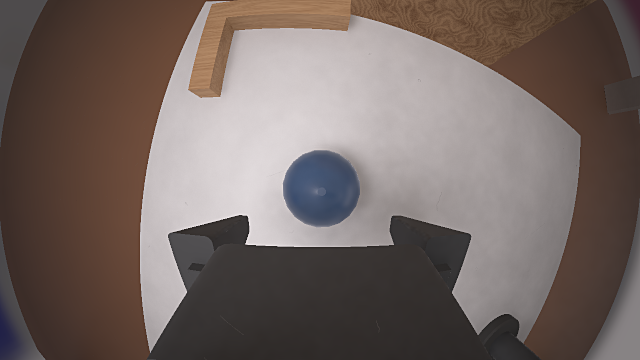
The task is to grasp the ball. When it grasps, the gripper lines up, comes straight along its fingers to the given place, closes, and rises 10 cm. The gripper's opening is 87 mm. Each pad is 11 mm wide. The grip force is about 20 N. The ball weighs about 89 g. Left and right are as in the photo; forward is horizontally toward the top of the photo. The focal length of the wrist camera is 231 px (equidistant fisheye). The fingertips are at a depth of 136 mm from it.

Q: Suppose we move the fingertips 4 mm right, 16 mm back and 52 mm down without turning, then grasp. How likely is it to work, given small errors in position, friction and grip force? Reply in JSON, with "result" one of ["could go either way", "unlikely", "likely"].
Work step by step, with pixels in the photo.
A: Open fingertips: [272, 229] and [375, 229]
Their height above the table: 41 mm
Way in: clear.
The fingers overlap it by 3 mm from their tips.
They only catch its edge, so the first finger pushes it aside.
Answer: {"result": "unlikely"}
